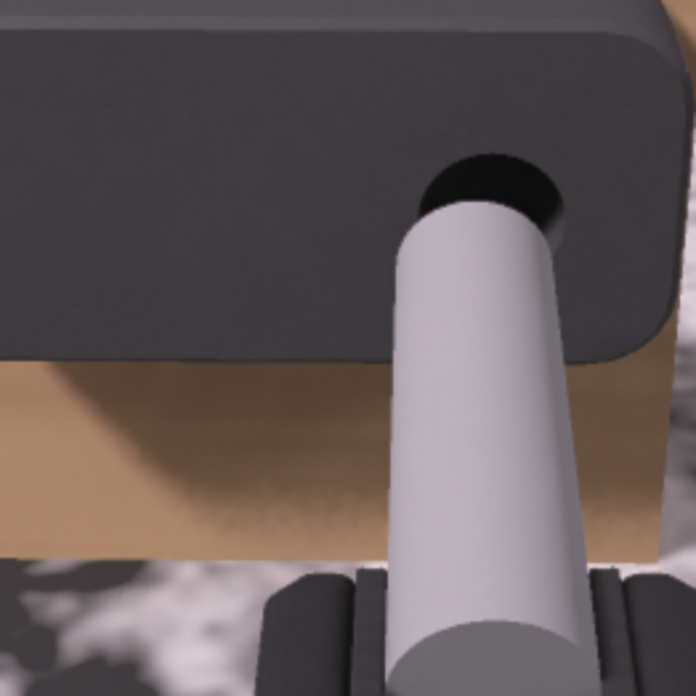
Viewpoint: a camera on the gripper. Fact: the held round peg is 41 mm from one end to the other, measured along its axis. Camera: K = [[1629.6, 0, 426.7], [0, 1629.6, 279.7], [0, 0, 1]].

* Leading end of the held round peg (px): (474, 268)
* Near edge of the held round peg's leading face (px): (471, 201)
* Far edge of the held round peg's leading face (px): (476, 331)
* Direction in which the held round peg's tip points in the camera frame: [0.00, -0.55, 0.83]
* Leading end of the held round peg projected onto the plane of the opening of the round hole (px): (472, 212)
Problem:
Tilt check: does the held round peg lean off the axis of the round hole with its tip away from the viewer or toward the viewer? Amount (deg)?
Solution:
Toward, 4°
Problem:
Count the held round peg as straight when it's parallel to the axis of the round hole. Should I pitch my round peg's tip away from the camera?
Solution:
Yes.
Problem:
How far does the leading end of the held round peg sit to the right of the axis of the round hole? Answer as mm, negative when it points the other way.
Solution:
-1.5
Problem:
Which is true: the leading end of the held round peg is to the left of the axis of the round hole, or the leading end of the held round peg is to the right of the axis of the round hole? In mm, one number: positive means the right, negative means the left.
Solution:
-1.5
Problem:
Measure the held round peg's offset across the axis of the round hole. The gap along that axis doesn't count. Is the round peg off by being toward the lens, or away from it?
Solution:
Toward the lens, 0.8 mm.
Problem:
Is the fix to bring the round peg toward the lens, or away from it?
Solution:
Away from the lens, 0.8 mm.
